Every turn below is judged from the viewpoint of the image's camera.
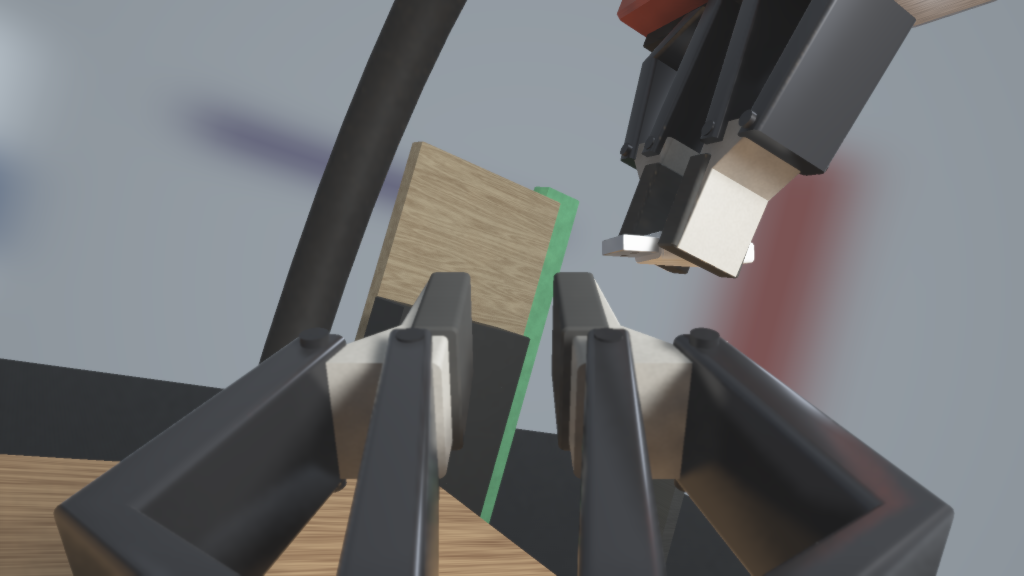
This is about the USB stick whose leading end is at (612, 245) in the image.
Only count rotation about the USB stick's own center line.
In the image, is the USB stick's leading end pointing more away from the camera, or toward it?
toward
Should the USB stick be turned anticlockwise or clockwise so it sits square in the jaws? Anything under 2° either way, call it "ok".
clockwise
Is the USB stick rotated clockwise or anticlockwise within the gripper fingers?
anticlockwise
